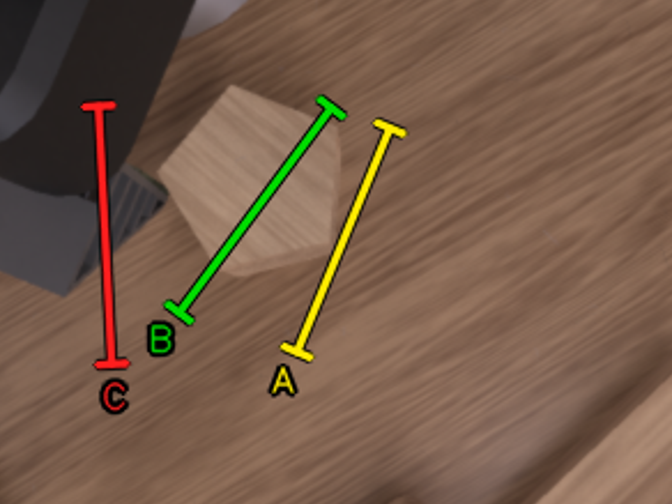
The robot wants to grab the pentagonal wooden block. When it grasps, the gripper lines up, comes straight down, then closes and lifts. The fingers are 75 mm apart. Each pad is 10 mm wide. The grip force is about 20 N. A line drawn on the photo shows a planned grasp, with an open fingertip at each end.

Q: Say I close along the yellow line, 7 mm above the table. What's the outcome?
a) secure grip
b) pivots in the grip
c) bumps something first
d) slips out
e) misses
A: d
